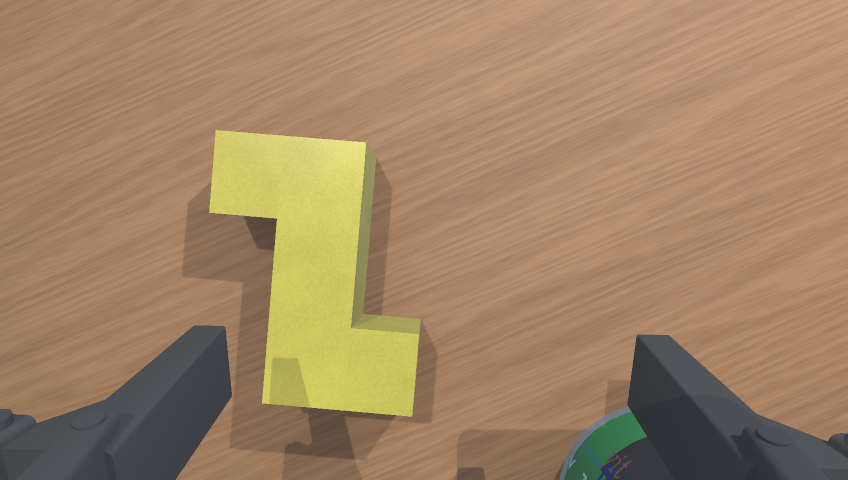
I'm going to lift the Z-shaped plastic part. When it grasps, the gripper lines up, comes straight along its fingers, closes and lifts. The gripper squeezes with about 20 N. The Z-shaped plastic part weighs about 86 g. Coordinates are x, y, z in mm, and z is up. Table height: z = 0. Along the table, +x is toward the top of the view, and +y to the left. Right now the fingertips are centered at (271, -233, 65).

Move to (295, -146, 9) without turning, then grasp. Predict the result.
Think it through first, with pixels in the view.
Open fingertips: (46, 254) and (319, 259)
Their height above the table: 9 mm
Way in: a finger hits the Z-shaped plastic part at (306, 312).
Answer: A finger hits the Z-shaped plastic part on the way in.

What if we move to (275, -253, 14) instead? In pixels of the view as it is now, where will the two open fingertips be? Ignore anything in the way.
(347, 313) and (635, 319)

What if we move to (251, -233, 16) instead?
(286, 385) and (574, 392)

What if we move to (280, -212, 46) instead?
(181, 312) and (529, 319)

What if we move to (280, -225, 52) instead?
(219, 316) and (583, 324)

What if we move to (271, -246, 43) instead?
(306, 343) and (648, 350)

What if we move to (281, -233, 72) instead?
(217, 324) and (643, 333)
